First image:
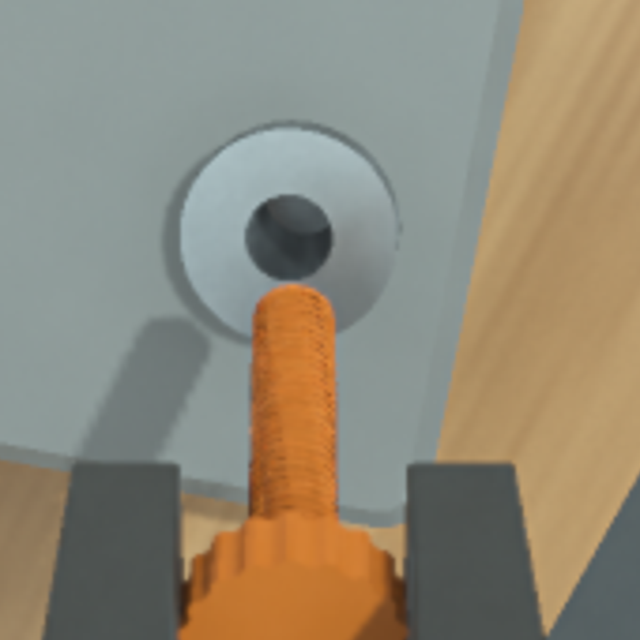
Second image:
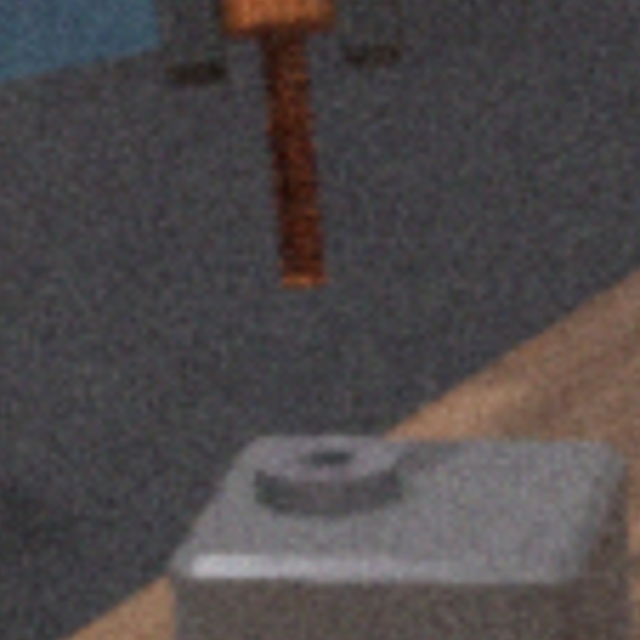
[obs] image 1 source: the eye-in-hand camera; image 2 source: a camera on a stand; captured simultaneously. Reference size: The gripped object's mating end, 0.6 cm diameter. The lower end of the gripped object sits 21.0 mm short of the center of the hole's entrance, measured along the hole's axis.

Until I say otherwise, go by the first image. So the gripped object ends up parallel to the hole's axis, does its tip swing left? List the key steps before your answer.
Tip at x=293, y=316
30 mm back along its center line: x=293, y=591
If it were straight, that would be at x=262, y=415
The difference has a component of 28.1 px right
At about 16.02 px/mm, that's 28.1 / 16.02 = 1.8 mm
Its rear end leans asin(1.8 / 30) = 3° that way, so its tip points left
Final answer: no

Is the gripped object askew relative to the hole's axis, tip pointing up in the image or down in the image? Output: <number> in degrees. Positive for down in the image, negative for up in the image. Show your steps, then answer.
Tip at x=293, y=316
30 mm back along its center line: x=293, y=591
If it were straight, that would be at x=262, y=415
The difference has a component of 185.8 px down in the image
At about 15.38 px/mm, that's 185.8 / 15.38 = 12.1 mm
Its rear end leans asin(12.1 / 30) = 24° that way, so its tip points up in the image
Final answer: -24

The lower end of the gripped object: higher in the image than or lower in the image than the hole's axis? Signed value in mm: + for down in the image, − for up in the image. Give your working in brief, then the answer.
Tip at x=293, y=316, hole at x=288, y=238
Gap along the axis ≈ 21.0 mm
Pushed straight in, it lands at x=310, y=262
Its miss has a component of 24.2 px down in the image
Scale that way ≈ 12.54 px/mm
Offset = 24.2 / 12.54 = 1.9 mm
Final answer: +1.9
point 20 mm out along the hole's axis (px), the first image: x=270, y=287
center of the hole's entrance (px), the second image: x=326, y=459
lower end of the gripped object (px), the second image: x=304, y=285
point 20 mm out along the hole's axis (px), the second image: x=319, y=297
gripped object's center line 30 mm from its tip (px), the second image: x=282, y=36
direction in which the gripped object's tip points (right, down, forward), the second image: [0.09, 0.98, -0.16]
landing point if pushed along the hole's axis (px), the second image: x=312, y=454

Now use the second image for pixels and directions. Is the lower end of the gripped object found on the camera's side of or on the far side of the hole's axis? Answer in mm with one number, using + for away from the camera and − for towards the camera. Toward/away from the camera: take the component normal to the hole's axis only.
+2.0
